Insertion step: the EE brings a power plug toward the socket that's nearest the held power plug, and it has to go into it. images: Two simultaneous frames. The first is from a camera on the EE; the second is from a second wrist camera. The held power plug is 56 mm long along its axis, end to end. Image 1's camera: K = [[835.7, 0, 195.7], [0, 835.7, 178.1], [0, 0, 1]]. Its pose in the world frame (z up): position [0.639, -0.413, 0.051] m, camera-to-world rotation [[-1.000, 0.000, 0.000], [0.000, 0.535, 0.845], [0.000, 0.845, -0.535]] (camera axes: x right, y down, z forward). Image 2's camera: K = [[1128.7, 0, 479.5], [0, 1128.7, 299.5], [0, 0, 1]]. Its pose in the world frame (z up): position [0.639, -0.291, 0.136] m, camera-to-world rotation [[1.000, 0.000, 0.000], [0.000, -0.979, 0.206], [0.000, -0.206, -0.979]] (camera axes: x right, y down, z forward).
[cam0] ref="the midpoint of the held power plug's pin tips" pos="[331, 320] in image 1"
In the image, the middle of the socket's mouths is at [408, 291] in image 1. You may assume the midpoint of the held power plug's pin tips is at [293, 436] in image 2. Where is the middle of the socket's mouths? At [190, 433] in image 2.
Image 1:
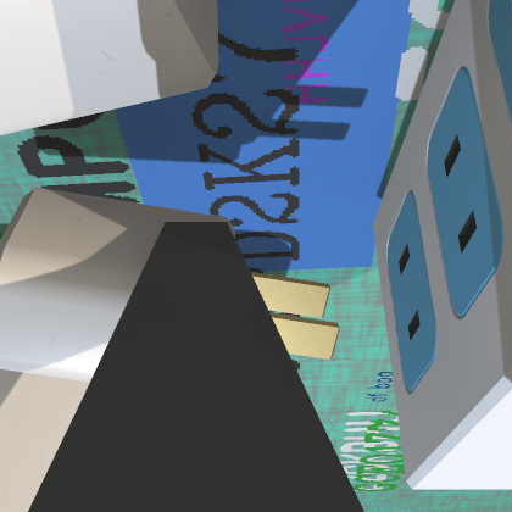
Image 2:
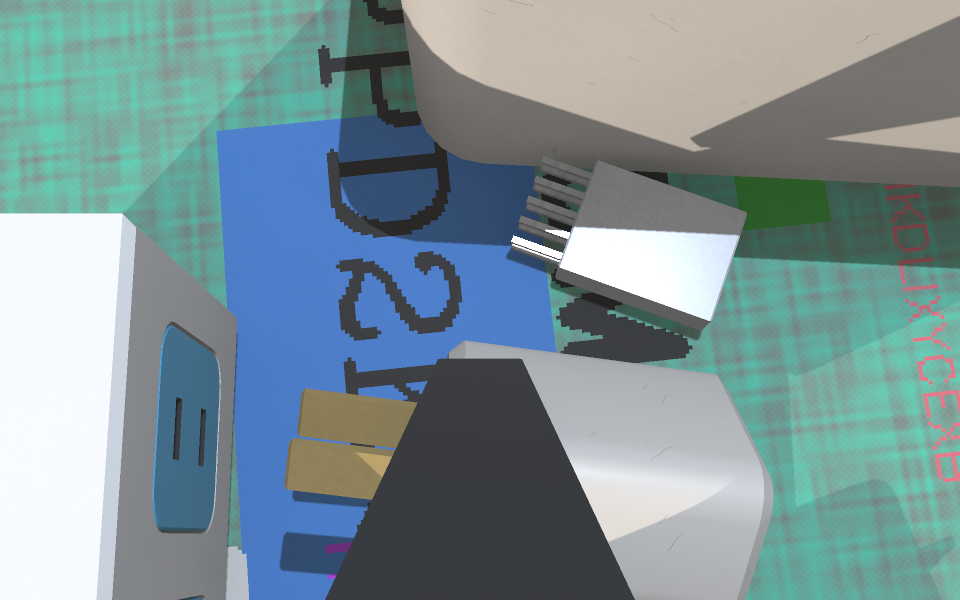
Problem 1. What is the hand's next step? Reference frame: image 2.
Swing the power plug's tail end 7° toward the top of the picture and 6° to the near side, pivoting on its leading end. Turn it 35° clockwise, as seen from its tail end. Shift the power plug 5.9 mm to the far side. Then guide it straight in.
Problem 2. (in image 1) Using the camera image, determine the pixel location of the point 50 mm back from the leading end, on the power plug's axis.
[41, 275]
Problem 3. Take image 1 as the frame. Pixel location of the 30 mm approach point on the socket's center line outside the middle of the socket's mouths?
[238, 291]
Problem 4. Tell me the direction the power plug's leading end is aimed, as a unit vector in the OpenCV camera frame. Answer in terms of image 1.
[0.99, 0.16, 0.04]
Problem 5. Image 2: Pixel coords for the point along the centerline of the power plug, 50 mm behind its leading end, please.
[684, 485]
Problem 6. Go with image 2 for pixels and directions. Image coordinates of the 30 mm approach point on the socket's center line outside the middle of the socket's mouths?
[422, 433]
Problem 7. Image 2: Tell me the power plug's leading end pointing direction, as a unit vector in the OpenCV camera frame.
[-0.99, -0.14, -0.09]
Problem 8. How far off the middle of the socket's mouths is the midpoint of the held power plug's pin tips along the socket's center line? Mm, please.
14.3 mm
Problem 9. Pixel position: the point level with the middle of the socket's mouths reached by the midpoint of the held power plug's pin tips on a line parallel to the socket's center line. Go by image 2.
[178, 436]
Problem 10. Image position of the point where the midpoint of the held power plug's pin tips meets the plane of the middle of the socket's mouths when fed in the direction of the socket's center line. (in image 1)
[414, 320]
